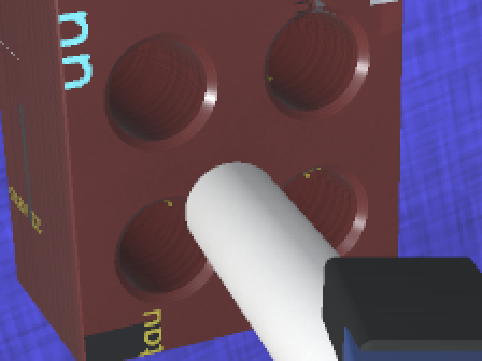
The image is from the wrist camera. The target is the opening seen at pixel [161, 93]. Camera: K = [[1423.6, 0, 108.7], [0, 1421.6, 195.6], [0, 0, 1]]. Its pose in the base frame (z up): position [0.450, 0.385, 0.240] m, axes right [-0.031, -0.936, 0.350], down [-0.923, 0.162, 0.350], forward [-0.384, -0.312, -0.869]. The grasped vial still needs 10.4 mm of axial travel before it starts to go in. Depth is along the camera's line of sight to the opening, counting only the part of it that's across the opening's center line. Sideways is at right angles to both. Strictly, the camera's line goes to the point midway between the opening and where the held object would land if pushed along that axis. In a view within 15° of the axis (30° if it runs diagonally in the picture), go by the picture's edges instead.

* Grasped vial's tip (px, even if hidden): (231, 206)
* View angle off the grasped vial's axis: 25°
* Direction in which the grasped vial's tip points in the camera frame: [-0.18, -0.33, 0.93]
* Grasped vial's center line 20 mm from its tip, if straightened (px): (288, 254)
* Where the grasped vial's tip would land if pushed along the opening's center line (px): (204, 184)
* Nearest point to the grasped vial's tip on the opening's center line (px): (187, 112)

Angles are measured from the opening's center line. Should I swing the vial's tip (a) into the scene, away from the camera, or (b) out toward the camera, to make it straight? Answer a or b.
b

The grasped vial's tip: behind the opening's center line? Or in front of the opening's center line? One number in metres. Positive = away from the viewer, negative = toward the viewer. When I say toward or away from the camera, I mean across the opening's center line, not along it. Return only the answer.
0.0171

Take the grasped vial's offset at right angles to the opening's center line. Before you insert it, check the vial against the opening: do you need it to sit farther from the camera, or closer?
Closer

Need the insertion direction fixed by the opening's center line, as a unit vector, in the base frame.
[0.00, 0.00, -1.00]

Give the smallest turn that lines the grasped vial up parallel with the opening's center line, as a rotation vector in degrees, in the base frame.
[10, -3, 0]

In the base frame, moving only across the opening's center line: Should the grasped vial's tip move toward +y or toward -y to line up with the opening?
+y

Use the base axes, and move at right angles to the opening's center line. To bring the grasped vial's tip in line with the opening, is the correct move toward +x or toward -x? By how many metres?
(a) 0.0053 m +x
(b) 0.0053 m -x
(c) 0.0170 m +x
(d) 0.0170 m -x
c
